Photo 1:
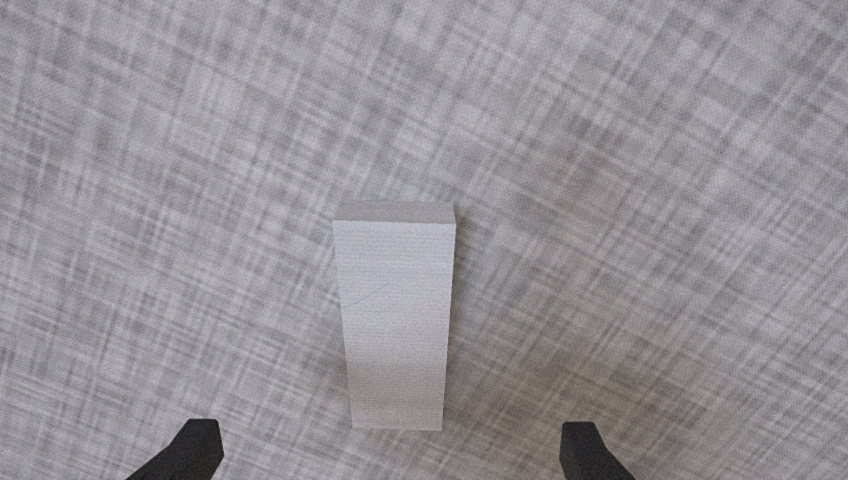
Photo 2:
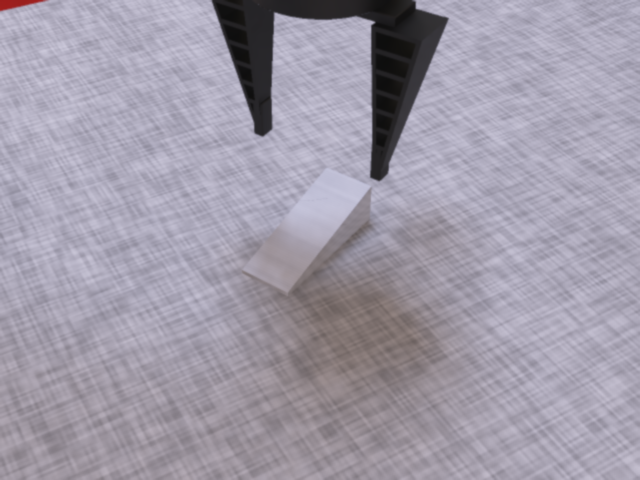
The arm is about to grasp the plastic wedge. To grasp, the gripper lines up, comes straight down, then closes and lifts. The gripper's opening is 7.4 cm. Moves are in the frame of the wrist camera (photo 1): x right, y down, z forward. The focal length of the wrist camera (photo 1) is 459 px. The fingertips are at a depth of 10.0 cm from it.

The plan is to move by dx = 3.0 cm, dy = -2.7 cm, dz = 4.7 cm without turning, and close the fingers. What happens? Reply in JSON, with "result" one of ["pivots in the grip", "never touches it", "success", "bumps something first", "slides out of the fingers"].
{"result": "bumps something first"}

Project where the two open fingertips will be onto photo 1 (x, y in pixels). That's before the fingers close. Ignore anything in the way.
(378, 290) and (609, 290)
